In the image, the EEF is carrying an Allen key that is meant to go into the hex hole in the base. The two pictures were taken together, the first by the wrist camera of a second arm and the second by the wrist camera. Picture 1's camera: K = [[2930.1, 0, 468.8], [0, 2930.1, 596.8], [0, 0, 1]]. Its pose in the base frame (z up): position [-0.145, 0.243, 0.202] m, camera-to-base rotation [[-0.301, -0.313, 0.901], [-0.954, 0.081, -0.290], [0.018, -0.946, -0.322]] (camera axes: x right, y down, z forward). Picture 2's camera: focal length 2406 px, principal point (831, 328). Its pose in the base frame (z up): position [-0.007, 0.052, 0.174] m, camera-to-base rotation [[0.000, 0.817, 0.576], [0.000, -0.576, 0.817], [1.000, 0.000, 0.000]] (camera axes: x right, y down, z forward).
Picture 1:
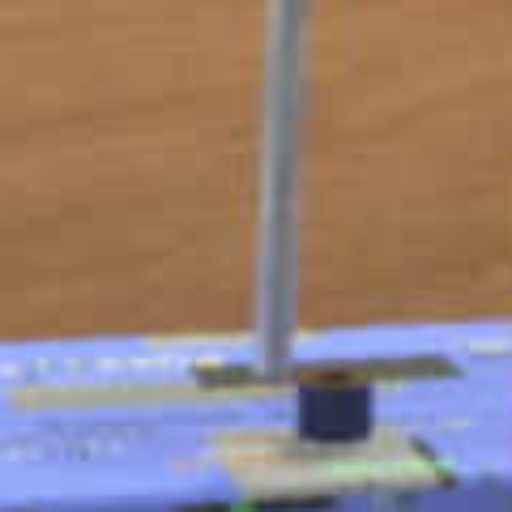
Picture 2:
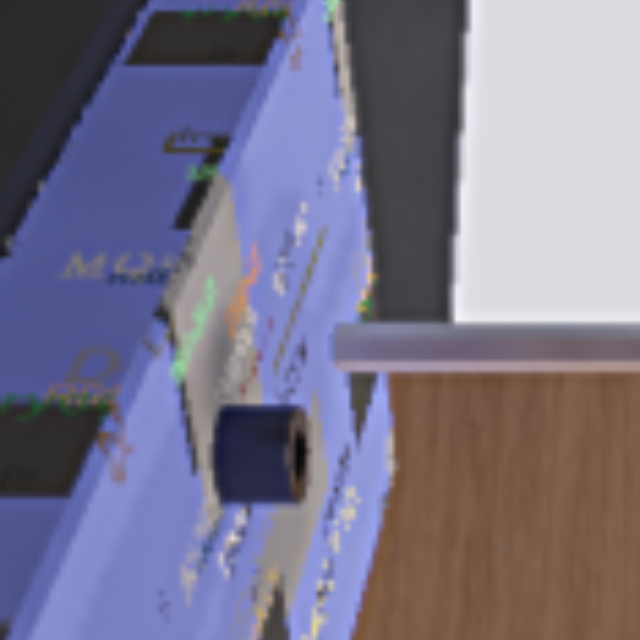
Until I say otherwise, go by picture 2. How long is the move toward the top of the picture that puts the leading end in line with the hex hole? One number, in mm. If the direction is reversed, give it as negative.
-7
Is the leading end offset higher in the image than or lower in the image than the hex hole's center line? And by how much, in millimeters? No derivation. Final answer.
7 mm higher
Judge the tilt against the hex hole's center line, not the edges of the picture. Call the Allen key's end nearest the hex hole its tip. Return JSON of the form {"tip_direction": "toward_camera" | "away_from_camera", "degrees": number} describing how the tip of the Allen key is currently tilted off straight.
{"tip_direction": "away_from_camera", "degrees": 3}
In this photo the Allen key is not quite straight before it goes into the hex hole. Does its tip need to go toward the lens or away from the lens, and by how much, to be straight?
Toward the lens, 3°
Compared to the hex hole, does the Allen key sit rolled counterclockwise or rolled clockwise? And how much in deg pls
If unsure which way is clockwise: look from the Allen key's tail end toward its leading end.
Unclear from this view: somewhere between 20° clockwise and 8° counterclockwise. I'd look again from closer, or from another side.
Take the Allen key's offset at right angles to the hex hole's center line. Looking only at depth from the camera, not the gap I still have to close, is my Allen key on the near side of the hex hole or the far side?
It's on the far side.
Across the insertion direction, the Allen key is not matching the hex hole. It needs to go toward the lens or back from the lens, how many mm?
Toward the lens, 3 mm.
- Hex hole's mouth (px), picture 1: (334, 377)
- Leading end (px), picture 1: (271, 373)
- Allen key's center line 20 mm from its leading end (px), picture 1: (282, 138)
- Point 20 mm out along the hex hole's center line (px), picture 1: (335, 147)
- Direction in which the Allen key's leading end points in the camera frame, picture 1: [-0.07, 0.94, 0.33]
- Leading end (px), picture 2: (335, 347)
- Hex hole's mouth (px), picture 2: (299, 454)
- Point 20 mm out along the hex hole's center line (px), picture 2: (597, 454)
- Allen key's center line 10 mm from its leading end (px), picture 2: (480, 347)
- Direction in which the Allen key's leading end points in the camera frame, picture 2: [-1.00, 0.00, 0.05]
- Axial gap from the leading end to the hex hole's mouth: 2 mm
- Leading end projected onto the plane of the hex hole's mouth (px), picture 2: (309, 347)
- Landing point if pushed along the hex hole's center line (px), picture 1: (272, 393)
